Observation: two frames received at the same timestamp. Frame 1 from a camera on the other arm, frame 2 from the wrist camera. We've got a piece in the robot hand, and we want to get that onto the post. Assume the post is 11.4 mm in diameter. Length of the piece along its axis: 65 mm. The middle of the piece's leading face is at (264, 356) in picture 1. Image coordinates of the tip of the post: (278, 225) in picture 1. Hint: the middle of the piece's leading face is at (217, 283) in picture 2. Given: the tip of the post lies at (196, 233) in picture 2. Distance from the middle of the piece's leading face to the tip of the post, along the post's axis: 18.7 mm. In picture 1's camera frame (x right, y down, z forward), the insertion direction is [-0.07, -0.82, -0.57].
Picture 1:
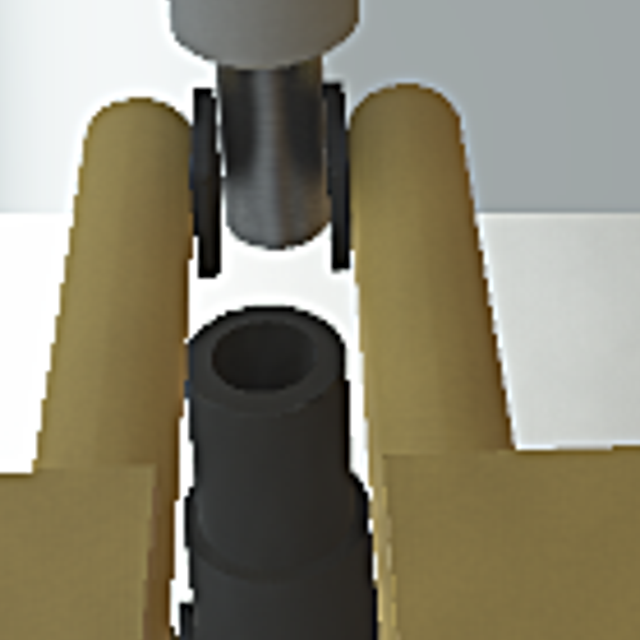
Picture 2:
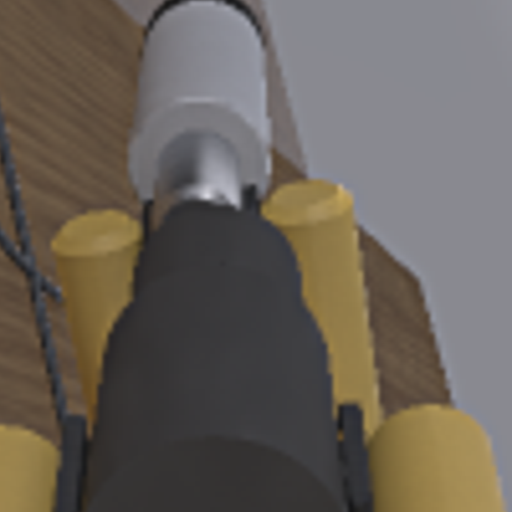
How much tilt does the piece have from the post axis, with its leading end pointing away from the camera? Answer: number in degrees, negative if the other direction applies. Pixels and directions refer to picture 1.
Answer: 0
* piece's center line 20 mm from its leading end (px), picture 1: (273, 481)
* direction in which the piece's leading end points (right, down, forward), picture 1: [-0.07, -0.82, -0.57]
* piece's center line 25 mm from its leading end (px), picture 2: (215, 372)
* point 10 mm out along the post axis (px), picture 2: (195, 262)
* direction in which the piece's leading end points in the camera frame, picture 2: [0.02, -0.44, 0.90]
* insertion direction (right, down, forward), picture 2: [0.01, -0.44, 0.90]
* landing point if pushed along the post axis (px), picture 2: (217, 228)
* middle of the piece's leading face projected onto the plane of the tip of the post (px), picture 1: (254, 225)
